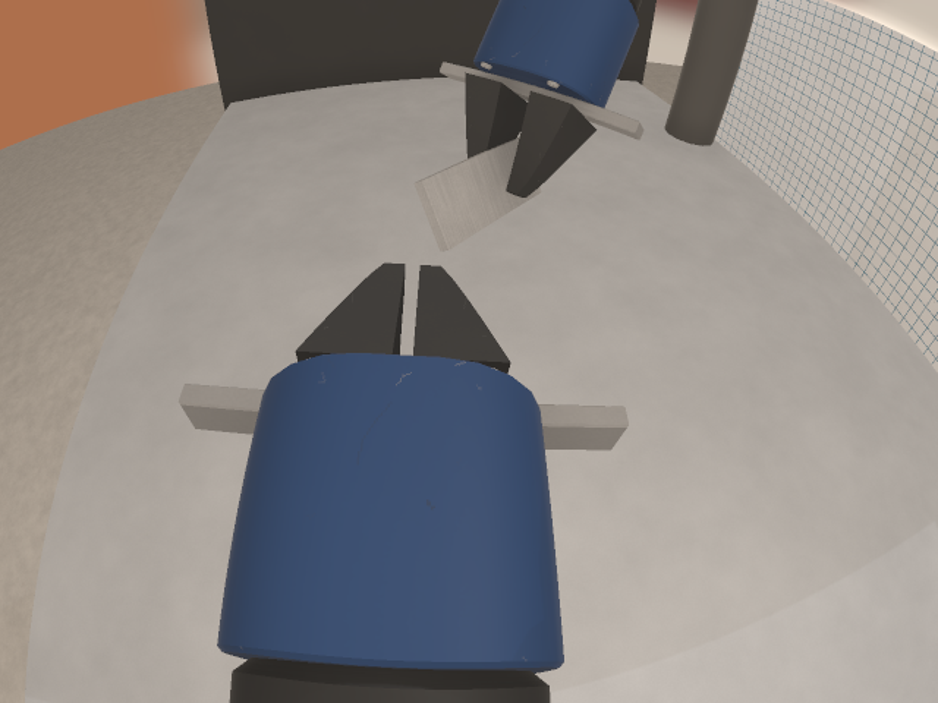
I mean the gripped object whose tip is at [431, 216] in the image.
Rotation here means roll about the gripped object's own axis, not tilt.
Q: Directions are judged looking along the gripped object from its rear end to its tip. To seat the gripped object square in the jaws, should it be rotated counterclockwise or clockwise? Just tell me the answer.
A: Counterclockwise
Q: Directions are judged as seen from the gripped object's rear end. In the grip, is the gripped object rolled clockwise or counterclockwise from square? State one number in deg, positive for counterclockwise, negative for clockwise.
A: -31
